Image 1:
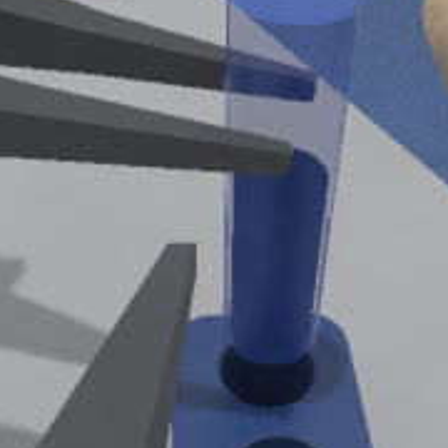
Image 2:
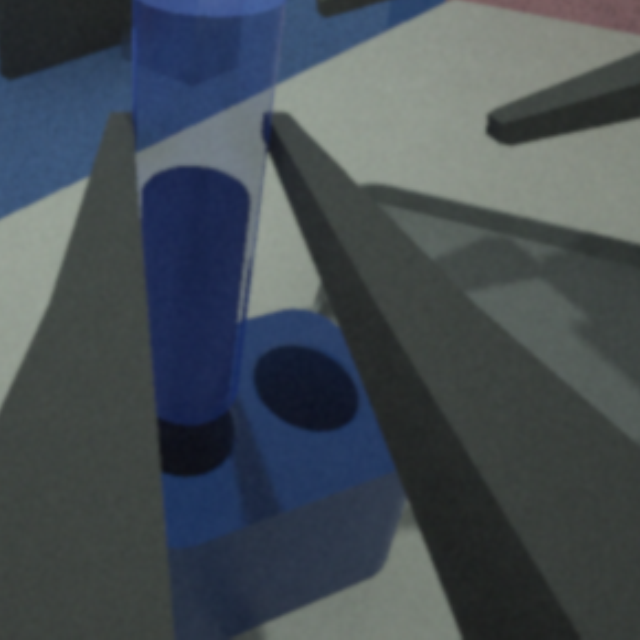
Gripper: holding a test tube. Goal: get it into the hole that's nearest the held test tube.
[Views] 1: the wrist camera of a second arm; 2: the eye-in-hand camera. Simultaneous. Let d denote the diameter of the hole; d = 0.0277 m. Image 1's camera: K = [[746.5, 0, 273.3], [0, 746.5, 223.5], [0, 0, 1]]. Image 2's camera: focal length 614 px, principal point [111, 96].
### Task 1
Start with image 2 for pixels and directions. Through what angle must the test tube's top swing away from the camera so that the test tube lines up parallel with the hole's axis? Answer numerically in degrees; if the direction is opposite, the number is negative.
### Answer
+1
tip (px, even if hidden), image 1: [270, 329]
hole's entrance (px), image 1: [267, 366]
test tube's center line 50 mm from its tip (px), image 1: [280, 186]
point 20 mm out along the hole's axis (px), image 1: [271, 320]
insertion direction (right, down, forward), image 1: [-0.07, 0.76, 0.65]
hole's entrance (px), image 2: [180, 421]
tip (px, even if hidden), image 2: [183, 377]
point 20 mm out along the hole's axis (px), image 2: [184, 365]
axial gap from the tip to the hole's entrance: 16.0 mm
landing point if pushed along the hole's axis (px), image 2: [180, 422]
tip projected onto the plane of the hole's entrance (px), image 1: [266, 366]
